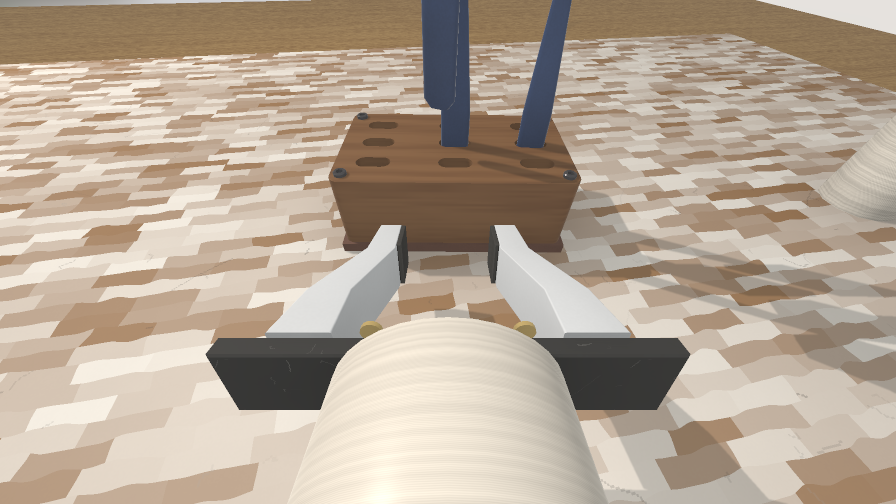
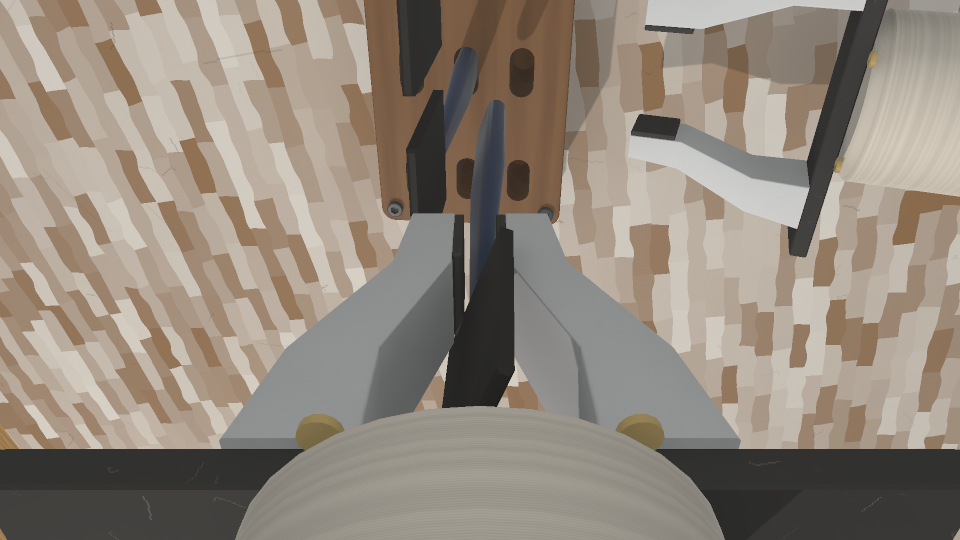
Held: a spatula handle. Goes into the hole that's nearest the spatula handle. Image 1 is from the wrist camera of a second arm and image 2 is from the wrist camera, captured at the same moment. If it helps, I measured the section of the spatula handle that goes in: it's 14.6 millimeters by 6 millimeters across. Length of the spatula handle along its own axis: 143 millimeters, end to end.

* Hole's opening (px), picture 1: (455, 162)
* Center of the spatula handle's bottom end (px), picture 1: (439, 107)
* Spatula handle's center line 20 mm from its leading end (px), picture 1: (439, 59)
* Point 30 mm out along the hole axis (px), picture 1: (457, 100)
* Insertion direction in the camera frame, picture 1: [-0.01, 0.67, 0.74]
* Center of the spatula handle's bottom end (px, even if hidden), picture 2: (492, 117)
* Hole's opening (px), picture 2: (521, 73)
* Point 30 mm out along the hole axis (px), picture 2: (518, 101)
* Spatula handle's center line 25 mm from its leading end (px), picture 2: (490, 145)
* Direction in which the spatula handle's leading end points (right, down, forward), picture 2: [0.04, -0.52, 0.85]
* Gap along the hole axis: 23 mm
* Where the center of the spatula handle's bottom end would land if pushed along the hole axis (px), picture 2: (496, 95)
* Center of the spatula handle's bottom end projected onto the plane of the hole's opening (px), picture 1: (439, 153)

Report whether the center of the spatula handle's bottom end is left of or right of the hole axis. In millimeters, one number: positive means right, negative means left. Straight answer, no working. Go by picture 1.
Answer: -8

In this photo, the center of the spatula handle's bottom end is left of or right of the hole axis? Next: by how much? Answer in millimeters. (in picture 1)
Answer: 8 mm left

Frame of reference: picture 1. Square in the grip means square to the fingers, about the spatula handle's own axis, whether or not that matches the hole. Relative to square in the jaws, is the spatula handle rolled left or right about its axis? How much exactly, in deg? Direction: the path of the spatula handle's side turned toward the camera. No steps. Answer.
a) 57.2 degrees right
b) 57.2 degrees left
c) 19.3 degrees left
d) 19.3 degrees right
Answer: c

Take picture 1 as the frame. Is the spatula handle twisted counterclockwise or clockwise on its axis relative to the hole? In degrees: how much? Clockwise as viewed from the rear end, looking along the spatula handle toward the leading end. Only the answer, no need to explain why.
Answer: 19.3 degrees clockwise

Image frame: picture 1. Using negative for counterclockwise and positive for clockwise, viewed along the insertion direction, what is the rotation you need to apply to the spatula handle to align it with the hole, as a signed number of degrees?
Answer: -19.3°

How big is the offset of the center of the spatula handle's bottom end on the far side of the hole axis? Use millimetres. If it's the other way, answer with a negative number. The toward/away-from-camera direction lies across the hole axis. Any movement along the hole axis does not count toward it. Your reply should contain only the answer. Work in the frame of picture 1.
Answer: +9

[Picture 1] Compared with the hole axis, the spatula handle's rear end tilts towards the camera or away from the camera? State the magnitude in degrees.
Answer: 2.5 degrees towards
